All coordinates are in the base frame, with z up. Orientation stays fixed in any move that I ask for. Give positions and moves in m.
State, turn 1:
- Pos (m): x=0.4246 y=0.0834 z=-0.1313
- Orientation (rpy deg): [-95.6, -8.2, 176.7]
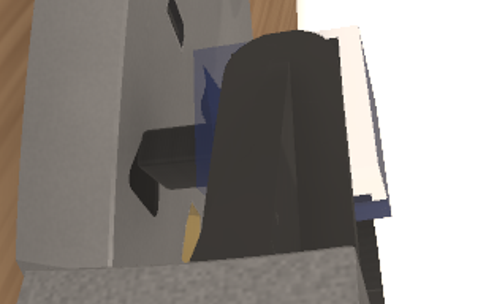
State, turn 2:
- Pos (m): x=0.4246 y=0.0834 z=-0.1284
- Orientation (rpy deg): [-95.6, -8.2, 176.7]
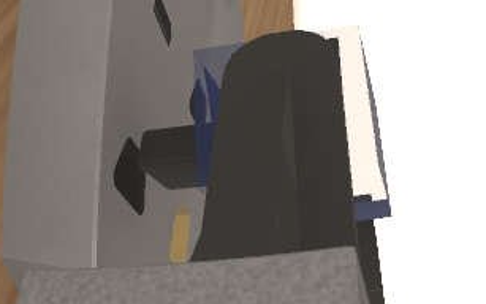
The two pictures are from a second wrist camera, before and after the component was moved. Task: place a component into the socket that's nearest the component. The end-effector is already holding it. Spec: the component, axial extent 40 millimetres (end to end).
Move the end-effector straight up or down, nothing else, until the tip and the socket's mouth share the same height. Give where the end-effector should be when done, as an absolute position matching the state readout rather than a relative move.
x=0.4246 y=0.0834 z=-0.1329

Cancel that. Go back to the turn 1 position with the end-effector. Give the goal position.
x=0.4246 y=0.0834 z=-0.1313

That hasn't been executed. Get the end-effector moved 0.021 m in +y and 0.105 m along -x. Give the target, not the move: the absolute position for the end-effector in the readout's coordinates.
x=0.3196 y=0.1044 z=-0.1284

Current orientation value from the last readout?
[-95.6, -8.2, 176.7]
